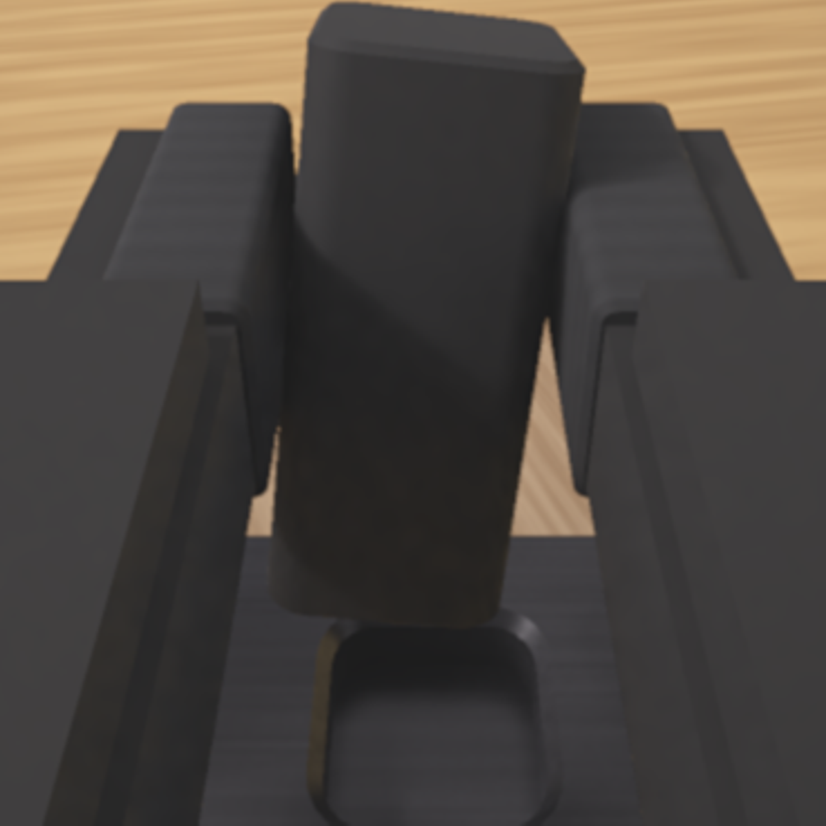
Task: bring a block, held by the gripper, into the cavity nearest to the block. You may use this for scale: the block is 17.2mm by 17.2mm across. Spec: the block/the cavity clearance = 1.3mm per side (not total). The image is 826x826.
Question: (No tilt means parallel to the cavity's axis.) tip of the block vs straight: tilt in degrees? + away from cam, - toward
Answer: -15°
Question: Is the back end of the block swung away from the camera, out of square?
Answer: Yes
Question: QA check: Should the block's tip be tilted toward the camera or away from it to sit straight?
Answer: The tip should be tilted 15° away from the camera.
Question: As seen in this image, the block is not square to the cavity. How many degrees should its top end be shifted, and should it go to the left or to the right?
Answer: 6 degrees, to the left
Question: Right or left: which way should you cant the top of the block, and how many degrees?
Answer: Left, 6 degrees
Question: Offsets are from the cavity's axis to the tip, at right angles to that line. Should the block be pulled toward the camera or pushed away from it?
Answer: pushed
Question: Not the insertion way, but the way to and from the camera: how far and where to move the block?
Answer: 1.2 mm farther from the camera
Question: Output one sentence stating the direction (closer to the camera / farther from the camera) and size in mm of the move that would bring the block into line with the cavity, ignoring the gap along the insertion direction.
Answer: Move it 1.2 mm farther from the camera.
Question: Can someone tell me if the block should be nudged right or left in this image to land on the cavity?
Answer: It should be nudged right.
